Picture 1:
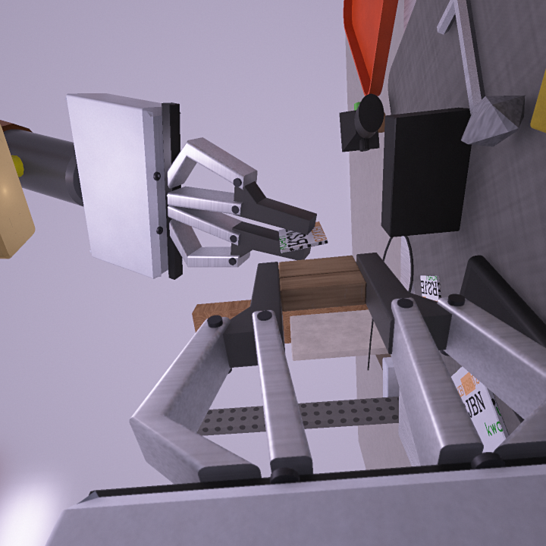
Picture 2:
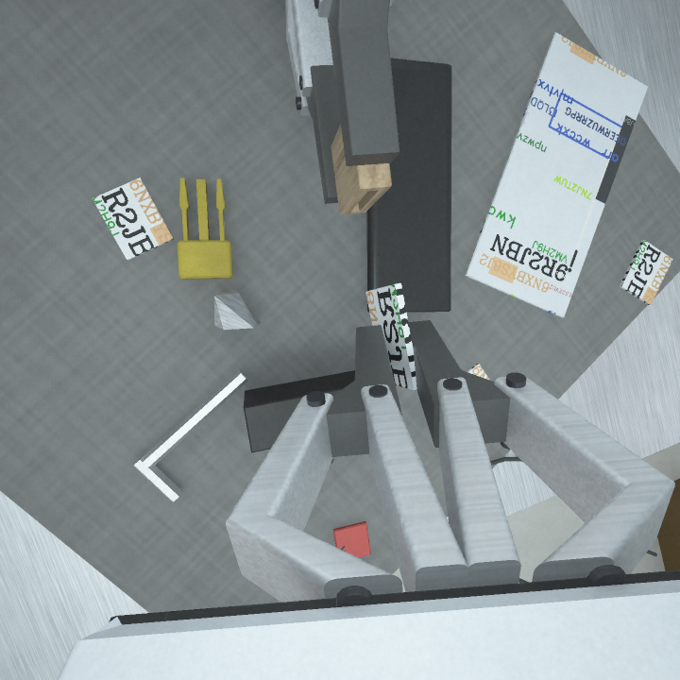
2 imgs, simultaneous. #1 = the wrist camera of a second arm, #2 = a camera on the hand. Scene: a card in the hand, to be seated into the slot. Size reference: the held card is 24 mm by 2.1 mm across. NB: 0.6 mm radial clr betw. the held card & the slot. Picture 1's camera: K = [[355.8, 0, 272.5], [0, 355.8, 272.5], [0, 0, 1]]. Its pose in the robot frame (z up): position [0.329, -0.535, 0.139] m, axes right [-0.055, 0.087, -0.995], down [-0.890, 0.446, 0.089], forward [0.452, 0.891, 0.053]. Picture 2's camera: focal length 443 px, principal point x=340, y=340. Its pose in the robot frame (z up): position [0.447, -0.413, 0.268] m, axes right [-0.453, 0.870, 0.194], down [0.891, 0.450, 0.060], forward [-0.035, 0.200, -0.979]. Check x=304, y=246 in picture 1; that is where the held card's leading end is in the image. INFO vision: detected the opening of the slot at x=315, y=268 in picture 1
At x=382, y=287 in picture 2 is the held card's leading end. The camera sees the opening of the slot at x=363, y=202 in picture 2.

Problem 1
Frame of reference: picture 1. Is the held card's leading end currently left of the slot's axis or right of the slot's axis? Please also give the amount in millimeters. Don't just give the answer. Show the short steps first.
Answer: Leading end at x=304, y=246, slot at x=315, y=268
Gap along the axis ≈ 27.7 mm
Pushed straight in, it lands at x=310, y=272
Its miss has a component of 6.5 px left
Scale that way ≈ 2.33 px/mm
Offset = 6.5 / 2.33 = 2.8 mm
Final answer: 2.8 mm left
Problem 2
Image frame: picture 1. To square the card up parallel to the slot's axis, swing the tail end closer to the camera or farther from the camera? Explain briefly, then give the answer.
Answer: Leading end at x=304, y=246
20 mm back along its center line: x=300, y=233
If it were straight, that would be at x=300, y=231
The difference has a component of 2.0 px farther from the camera
At about 1.68 px/mm, that's 2.0 / 1.68 = 1.2 mm
Its tail end leans asin(1.2 / 20) = 3° that way, so its leading end points closer to the camera
Final answer: closer
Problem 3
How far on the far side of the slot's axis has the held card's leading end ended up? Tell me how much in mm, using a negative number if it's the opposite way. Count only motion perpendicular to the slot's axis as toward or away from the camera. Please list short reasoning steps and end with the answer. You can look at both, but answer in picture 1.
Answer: Picture 1: leading end at x=304, y=246, slot at x=315, y=268
Picture 2: leading end at x=382, y=287, slot at x=363, y=202
Let g be the gap along the axis, d the offset away from picture 1's camera, and s the offset to the right in picture 1
s ≈ -2.8 mm
In picture 1 it looks 12.0 mm out along the axis: 0.48 g - 0.88 d - 0.02 s = 12.0
In picture 2 it looks 26.5 mm out along the axis: 0.97 g + 0.1 d + 0.2 s = 26.5
Solving: g = 27.7 mm, d = 1.6 mm
Final answer: 1.6
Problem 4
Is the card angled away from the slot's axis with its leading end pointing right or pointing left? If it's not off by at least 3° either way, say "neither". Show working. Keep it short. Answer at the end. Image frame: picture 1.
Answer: Leading end at x=304, y=246
20 mm back along its center line: x=300, y=233
If it were straight, that would be at x=300, y=231
The difference has a component of 0.5 px left
At about 1.82 px/mm, that's 0.5 / 1.82 = 0.3 mm
Its tail end leans asin(0.3 / 20) = 1° that way, so its leading end points right
Final answer: neither
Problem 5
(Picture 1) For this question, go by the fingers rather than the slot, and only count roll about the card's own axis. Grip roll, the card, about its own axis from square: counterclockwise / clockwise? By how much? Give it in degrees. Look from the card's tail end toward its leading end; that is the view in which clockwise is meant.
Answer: 19° clockwise
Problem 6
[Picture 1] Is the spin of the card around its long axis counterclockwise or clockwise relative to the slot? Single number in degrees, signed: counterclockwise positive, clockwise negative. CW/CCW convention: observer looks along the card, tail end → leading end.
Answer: -7
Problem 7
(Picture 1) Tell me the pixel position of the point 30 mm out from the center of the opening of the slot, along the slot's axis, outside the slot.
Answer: x=308, y=240
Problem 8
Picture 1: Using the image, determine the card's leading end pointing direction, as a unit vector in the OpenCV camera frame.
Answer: [0.01, 0.42, -0.91]
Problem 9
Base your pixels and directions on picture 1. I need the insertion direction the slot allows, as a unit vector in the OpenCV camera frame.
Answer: [0.02, 0.47, -0.88]
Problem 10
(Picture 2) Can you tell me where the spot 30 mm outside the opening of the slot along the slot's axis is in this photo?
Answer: x=375, y=296
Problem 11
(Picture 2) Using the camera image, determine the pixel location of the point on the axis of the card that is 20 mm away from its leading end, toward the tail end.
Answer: x=393, y=349
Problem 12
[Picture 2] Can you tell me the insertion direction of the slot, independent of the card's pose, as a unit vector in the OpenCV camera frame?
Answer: [-0.13, -0.99, -0.06]
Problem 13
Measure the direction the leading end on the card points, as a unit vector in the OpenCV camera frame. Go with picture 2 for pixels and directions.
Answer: [-0.19, -0.98, -0.07]
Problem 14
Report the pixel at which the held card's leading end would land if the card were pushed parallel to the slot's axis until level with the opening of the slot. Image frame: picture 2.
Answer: x=371, y=199
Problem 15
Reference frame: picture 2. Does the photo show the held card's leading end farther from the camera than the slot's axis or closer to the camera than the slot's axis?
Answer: closer
